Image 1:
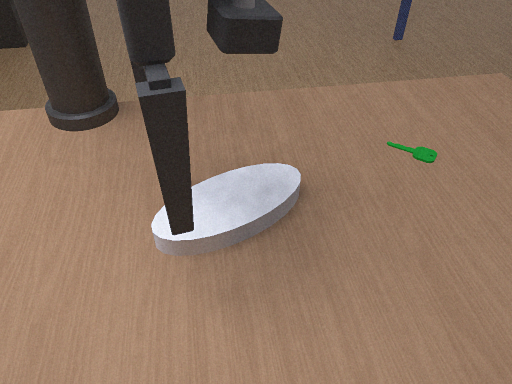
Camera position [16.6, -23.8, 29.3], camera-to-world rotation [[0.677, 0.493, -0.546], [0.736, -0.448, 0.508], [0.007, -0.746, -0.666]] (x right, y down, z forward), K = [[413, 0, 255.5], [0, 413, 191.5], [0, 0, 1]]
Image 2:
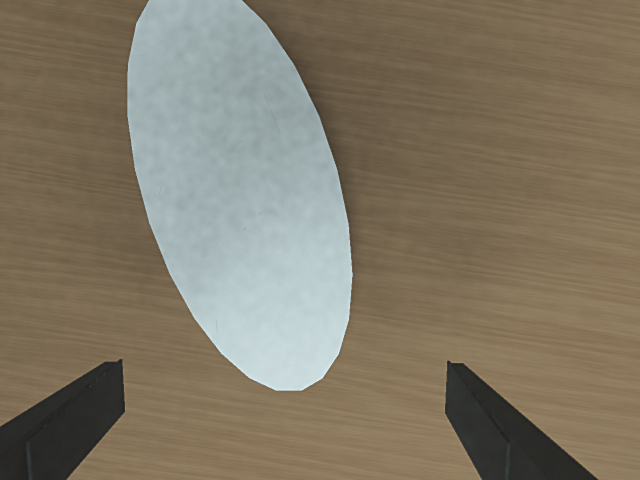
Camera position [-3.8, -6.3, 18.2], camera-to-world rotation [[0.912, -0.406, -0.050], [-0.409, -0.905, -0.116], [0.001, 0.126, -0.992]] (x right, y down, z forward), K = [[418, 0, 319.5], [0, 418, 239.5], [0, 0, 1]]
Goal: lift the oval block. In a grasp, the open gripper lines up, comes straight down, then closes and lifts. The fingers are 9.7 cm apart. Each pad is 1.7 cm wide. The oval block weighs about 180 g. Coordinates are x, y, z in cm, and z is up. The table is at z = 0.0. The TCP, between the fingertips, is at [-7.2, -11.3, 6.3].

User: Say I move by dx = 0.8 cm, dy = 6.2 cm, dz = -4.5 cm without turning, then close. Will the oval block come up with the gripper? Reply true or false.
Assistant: true
